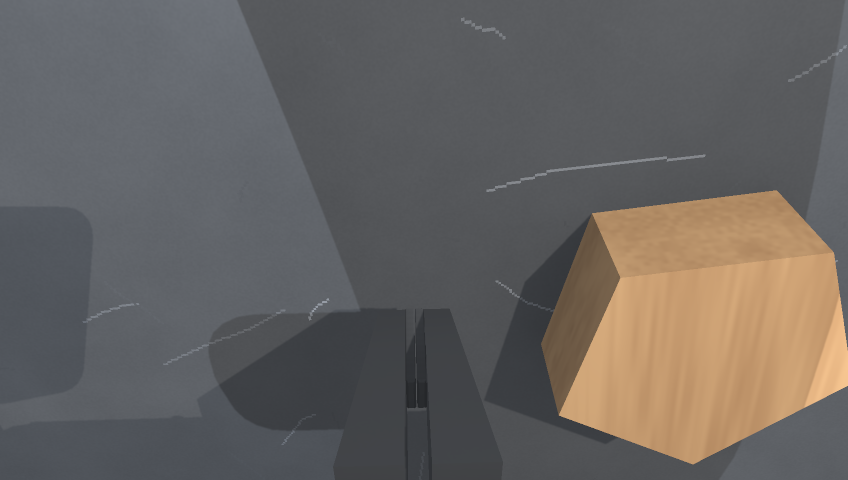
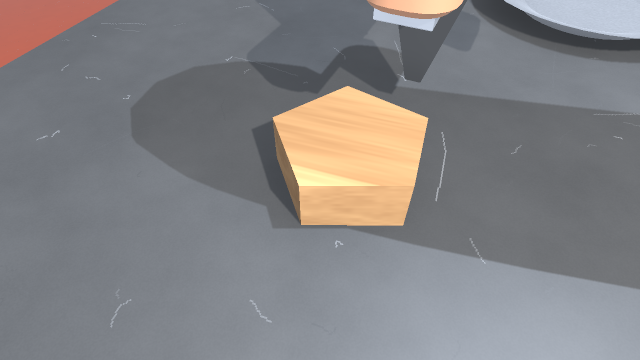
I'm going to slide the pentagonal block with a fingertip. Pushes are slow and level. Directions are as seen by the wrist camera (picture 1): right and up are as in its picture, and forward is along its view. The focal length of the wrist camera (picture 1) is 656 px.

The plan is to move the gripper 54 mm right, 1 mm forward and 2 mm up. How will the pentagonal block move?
It slides, and turns clockwise by about 10° (seen from above).
